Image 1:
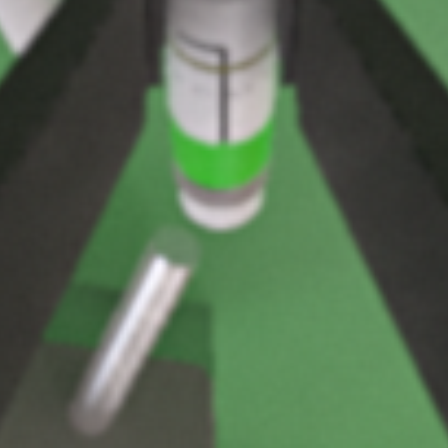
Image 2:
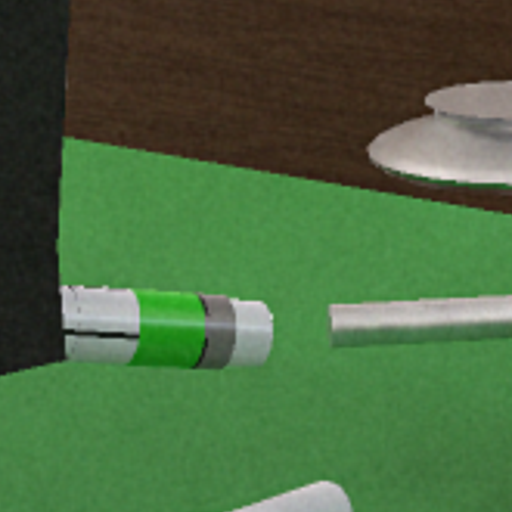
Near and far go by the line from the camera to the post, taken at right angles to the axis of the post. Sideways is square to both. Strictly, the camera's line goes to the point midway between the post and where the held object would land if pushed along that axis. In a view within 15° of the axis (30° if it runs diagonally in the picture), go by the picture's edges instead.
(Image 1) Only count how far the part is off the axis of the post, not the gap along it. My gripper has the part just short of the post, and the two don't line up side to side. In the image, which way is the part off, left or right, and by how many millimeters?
Right, 2 mm

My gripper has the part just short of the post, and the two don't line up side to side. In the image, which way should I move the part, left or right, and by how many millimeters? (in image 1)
Left, 2 mm

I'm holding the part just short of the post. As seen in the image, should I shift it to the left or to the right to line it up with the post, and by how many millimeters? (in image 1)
To the left, 2 mm

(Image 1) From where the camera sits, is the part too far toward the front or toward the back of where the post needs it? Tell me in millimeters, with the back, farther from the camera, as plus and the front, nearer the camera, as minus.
+3 mm

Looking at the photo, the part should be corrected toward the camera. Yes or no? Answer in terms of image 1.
Yes

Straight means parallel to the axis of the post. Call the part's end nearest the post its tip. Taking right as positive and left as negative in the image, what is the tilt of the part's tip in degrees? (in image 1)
12°

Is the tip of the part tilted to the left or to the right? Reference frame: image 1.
The tip is tilted to the right.

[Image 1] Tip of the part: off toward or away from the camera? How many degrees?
Away, 18°

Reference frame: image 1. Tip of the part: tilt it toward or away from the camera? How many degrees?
Toward, 18°
